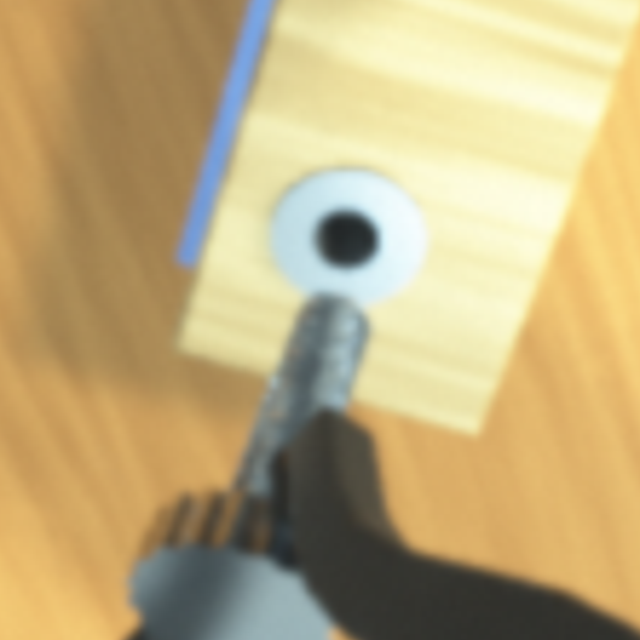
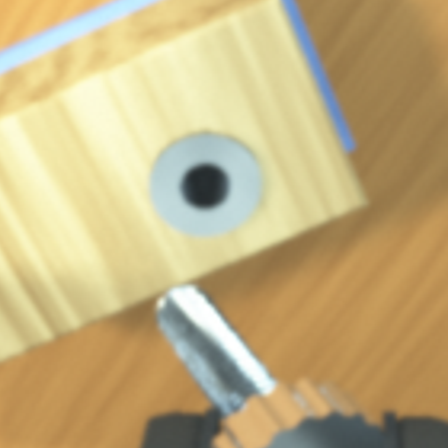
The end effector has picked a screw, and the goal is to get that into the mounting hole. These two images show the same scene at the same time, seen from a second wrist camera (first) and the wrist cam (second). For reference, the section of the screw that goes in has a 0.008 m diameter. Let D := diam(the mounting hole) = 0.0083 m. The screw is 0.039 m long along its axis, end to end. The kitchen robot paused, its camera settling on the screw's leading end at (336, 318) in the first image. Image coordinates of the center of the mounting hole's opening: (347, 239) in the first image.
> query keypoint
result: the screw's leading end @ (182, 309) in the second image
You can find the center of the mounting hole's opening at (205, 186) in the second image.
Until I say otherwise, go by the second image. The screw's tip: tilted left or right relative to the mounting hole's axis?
left
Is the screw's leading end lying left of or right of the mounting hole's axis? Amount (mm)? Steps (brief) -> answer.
Tip at (182, 309), mounting hole at (205, 186)
Gap along the axis ≈ 30.6 mm
Pushed straight in, it lands at (172, 207)
Its miss has a component of 35.7 px left
Scale that way ≈ 6.22 px/mm
Offset = 35.7 / 6.22 = 5.7 mm
Answer: left, 5.7 mm
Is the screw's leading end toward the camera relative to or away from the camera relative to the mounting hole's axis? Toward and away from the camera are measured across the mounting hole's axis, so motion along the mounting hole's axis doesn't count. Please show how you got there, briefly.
The second image: tip at (182, 309), mounting hole at (205, 186)
The first image: tip at (336, 318), mounting hole at (347, 239)
Let g be the gap along the axis, d the offset away from the second image's camera, and s the offset to the right in the second image
s ≈ -5.7 mm
In the second image it looks 15.8 mm out along the axis: 0.44 g + 0.9 d + 0.04 s = 15.8
In the first image it looks 8.2 mm out along the axis: 0.45 g - 0.41 d + 0.79 s = 8.2
Solving: g = 30.8 mm, d = 2.8 mm
Answer: away
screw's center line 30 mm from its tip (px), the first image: (257, 535)
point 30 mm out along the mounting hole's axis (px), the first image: (328, 368)
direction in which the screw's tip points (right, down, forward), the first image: [0.27, -0.61, 0.74]
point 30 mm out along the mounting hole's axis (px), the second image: (221, 283)
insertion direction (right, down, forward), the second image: [-0.20, -0.42, 0.89]
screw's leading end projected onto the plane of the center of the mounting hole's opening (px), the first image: (353, 191)
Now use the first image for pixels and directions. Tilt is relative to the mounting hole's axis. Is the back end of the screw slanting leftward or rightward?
It slants leftward.
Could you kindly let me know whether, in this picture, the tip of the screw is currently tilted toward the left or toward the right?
The tip is tilted toward the right.
